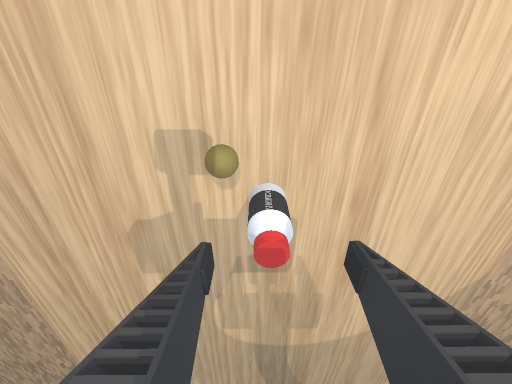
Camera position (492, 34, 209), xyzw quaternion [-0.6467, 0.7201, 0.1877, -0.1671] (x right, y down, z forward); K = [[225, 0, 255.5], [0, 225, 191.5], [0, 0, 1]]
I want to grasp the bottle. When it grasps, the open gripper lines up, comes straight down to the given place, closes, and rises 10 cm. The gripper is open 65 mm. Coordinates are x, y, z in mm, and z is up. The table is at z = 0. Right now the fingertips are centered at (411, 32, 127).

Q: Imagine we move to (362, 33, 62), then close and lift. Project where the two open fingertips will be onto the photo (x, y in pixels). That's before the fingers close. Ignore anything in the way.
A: (235, 240) and (312, 239)

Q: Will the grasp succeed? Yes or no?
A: Yes
